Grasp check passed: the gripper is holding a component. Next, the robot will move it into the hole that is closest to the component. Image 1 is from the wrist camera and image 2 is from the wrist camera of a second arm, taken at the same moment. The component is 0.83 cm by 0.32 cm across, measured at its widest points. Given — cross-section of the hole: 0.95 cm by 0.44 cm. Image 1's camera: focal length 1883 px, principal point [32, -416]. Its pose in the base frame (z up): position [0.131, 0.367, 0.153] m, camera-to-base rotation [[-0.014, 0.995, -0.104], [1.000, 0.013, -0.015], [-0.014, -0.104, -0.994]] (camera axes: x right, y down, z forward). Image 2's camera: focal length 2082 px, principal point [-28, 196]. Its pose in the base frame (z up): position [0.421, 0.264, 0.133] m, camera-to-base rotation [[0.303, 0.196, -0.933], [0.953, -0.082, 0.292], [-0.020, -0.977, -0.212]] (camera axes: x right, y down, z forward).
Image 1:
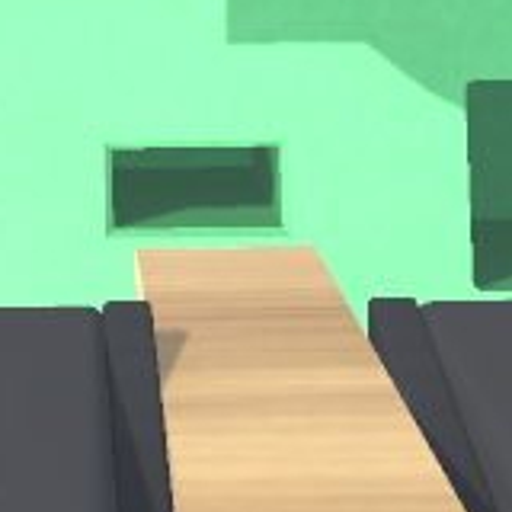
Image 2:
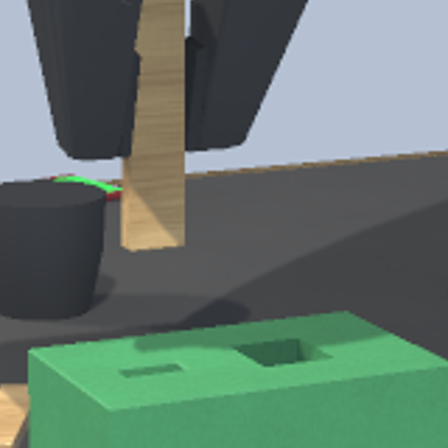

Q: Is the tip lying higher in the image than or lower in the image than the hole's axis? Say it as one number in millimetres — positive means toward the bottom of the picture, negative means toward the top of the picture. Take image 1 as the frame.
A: 0.4
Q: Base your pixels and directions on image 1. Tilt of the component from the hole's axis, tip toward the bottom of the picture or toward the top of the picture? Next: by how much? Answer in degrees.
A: 0°
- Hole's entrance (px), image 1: [197, 189]
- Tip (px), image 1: [226, 281]
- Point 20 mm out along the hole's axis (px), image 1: [229, 284]
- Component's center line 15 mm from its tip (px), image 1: [261, 384]
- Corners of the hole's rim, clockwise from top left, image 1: [111, 149], [280, 147], [283, 228], [113, 230]
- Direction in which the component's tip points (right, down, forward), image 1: [0.01, 0.10, 0.99]
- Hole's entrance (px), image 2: [152, 368]
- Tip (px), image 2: [153, 247]
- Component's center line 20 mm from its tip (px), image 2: [153, 108]
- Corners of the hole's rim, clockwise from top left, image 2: [115, 368], [175, 360], [188, 368], [128, 376]
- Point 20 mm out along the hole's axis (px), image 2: [151, 233]
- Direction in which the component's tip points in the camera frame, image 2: [0.02, 0.98, 0.21]
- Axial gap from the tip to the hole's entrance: 18.1 mm
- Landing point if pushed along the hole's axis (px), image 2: [153, 369]
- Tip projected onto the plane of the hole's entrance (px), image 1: [197, 196]
